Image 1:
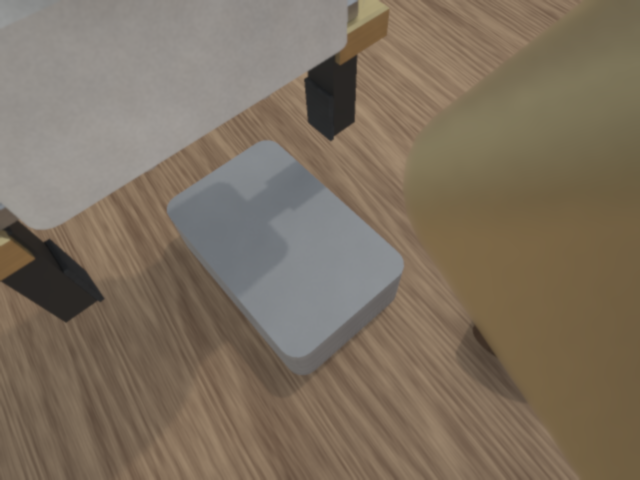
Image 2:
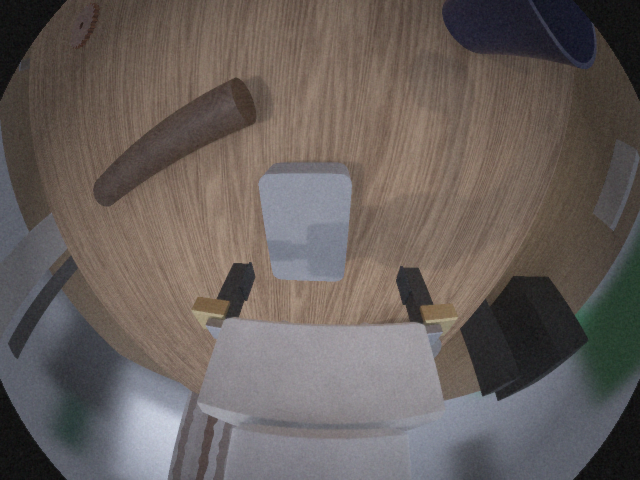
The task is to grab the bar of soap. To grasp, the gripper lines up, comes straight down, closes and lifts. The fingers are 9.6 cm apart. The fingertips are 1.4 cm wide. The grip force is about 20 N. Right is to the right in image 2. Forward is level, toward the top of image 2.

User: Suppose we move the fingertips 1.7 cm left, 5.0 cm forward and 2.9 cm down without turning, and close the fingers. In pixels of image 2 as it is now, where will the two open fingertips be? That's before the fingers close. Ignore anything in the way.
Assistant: (230, 184) and (376, 184)

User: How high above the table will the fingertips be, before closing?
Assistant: 1.8 cm

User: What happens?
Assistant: It's held firmly, and lifts cleanly.
